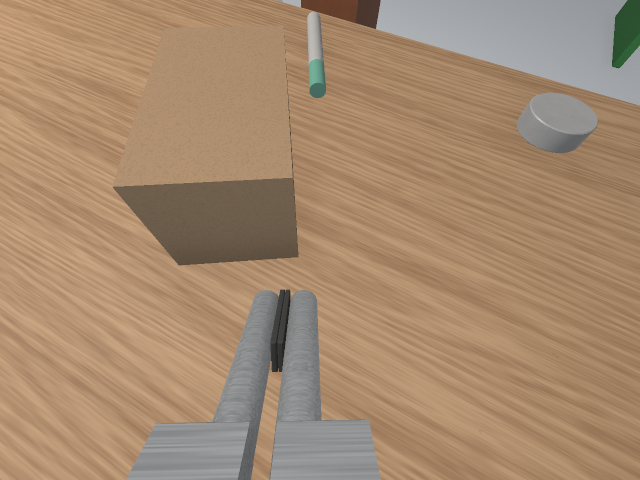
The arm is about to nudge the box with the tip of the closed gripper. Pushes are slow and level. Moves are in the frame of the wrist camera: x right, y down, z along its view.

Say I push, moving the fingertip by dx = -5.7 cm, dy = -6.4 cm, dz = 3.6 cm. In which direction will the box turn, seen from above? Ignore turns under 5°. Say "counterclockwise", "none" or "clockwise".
clockwise
